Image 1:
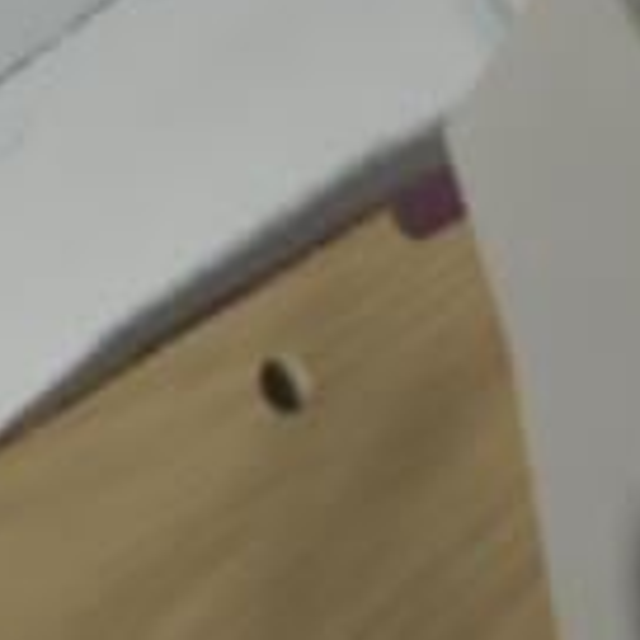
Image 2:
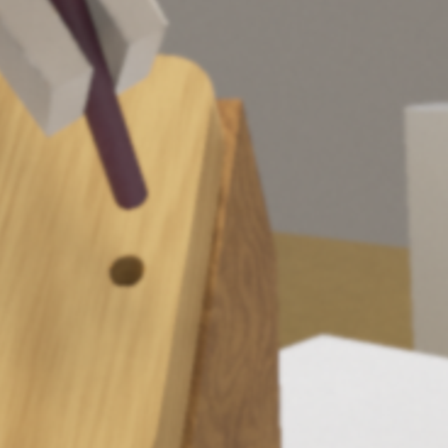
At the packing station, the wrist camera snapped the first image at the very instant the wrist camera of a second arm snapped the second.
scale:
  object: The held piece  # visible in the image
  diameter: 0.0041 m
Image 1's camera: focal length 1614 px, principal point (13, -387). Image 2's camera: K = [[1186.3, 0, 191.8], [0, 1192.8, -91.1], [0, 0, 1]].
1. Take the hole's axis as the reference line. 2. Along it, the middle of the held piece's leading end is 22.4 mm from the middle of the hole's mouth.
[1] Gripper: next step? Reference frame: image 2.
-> Move the held piece 4 mm to the left and 7 mm away from the viewer. Then push it straight in.
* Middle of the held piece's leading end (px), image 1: (413, 216)
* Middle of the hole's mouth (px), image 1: (284, 384)
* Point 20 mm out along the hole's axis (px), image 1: (406, 322)
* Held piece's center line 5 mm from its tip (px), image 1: (447, 196)
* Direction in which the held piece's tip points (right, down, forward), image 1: [-0.37, 0.59, 0.72]
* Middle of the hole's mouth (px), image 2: (126, 271)
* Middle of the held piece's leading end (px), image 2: (131, 195)
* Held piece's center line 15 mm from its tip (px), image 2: (102, 109)
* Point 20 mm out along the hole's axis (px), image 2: (91, 175)
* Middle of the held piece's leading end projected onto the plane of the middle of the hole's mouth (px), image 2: (167, 303)
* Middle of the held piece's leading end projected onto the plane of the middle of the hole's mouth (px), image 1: (280, 294)

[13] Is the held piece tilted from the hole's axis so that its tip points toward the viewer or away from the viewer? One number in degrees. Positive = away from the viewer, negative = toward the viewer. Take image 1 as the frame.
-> 0
